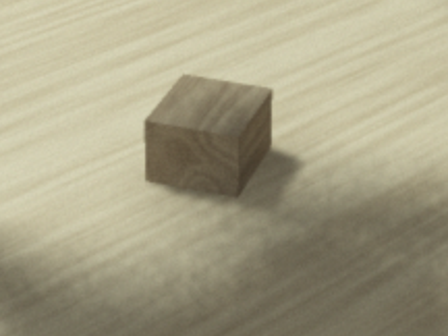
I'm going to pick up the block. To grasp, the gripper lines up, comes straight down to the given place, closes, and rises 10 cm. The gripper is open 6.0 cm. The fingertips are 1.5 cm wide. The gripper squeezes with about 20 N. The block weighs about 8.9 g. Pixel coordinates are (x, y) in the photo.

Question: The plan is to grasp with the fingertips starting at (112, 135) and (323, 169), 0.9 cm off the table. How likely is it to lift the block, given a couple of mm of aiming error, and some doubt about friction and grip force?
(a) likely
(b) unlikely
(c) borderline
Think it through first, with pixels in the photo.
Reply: Way in: clear.
The fingers overlap it by 0.9 cm from their tips.
Width at the pads: 2.6 cm
Once gripped, the pads press on it head-on.
Weight: about 8.9 g
Center of mass: (209, 134), 1.0 cm horizontally from the middle of where it's gripped
The pads can hold that.
Answer: a
